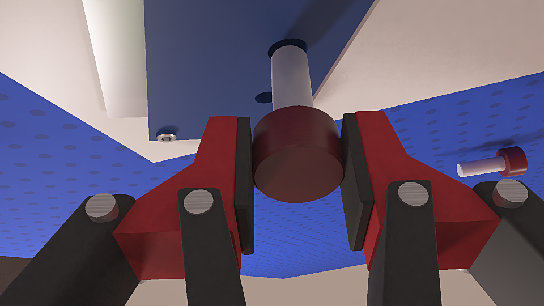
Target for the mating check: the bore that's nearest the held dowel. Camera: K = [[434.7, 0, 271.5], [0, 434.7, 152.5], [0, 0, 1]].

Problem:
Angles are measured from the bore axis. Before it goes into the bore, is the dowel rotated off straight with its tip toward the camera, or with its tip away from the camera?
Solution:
It's rotated with its tip away from the camera.
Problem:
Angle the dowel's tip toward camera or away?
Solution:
toward
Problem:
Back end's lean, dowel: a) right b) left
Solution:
b
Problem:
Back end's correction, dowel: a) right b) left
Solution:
a
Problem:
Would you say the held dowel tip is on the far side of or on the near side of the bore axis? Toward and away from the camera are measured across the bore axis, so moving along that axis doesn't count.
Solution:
Far side
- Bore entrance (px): (287, 50)
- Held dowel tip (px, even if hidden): (289, 59)
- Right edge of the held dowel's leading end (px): (304, 57)
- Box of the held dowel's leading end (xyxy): [273, 46, 304, 72]
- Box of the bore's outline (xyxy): [267, 38, 307, 62]
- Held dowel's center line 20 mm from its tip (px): (293, 114)
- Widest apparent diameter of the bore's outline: 41 px
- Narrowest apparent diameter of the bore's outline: 23 px
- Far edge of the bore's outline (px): (289, 61)
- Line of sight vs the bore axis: 56°
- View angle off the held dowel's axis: 36°
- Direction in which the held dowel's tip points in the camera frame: [-0.02, -0.74, 0.67]
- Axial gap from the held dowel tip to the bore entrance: 1.6 mm
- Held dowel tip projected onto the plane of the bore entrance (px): (288, 54)
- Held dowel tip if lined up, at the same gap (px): (288, 56)
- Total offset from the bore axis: 1.4 mm
